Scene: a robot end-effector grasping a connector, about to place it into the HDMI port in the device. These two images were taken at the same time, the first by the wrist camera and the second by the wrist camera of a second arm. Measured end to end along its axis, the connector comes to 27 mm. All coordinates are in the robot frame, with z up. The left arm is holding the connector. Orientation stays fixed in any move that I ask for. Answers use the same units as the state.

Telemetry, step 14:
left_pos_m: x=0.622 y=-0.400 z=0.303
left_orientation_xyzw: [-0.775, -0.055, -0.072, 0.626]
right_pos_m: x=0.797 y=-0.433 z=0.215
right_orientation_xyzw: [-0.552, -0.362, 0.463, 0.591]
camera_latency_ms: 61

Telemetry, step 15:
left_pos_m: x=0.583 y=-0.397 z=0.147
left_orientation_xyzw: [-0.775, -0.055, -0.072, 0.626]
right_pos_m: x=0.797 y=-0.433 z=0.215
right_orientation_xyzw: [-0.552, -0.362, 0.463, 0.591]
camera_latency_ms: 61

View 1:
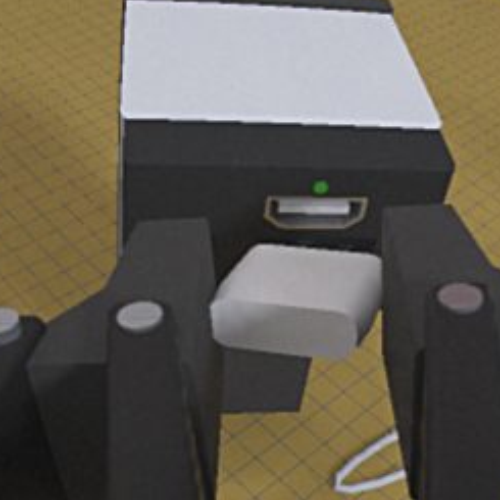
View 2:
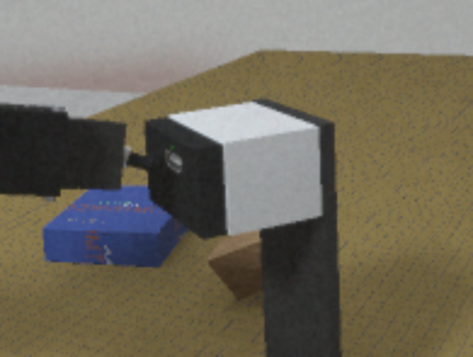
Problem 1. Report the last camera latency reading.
61 ms
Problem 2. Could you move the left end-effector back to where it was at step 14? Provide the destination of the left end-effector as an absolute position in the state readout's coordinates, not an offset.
x=0.622 y=-0.400 z=0.303
